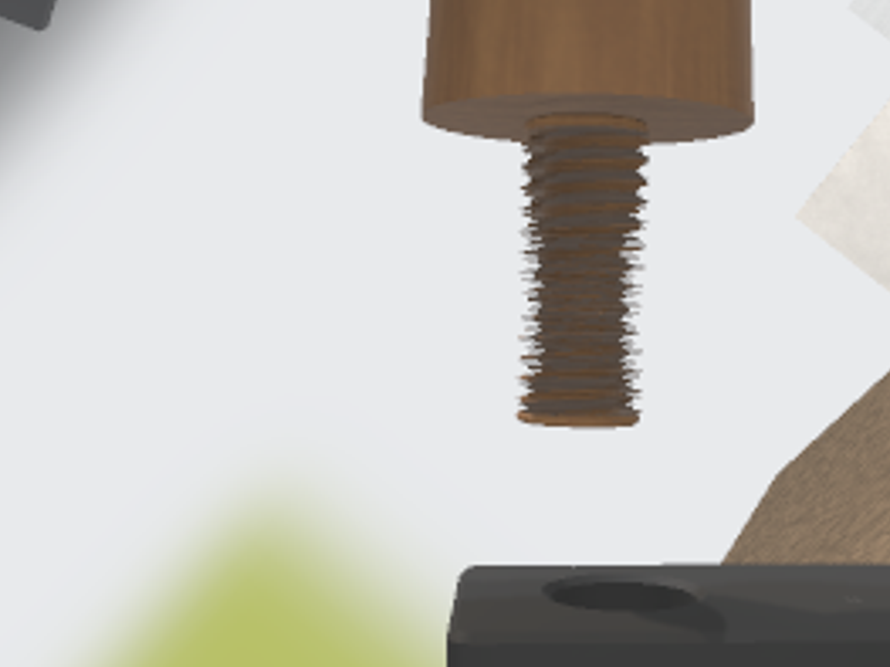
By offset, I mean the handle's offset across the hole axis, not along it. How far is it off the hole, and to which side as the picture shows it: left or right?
3.6 mm to the left

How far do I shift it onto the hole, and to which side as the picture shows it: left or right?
3.6 mm to the right
